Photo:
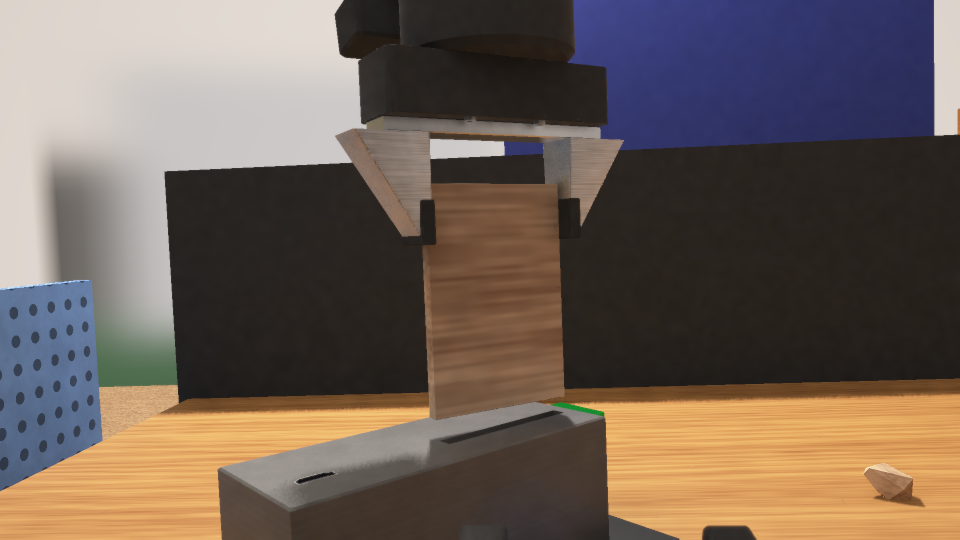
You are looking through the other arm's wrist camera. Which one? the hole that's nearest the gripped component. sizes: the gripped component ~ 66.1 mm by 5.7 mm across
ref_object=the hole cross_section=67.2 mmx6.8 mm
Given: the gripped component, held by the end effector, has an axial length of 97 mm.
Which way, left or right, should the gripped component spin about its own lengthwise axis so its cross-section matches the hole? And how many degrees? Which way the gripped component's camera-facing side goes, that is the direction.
10° right
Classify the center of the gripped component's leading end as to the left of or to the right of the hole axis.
Left
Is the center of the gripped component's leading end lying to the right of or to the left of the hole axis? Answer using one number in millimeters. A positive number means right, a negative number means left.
-2.0
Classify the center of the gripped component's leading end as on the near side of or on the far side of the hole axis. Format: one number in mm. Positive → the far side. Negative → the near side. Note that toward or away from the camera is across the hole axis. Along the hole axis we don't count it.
2.4
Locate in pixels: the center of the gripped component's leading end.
(500, 406)
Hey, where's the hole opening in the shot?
(505, 425)
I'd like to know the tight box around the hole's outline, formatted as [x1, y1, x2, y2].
[439, 410, 564, 444]
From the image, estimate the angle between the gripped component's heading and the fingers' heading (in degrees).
0
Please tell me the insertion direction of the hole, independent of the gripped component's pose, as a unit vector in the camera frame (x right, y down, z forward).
[0.04, 1.00, 0.05]
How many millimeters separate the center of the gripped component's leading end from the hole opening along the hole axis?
8.0 mm
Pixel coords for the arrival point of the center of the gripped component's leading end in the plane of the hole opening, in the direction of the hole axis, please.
(500, 424)
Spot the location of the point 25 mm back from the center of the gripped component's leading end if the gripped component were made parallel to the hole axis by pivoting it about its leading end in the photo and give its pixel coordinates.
(498, 349)
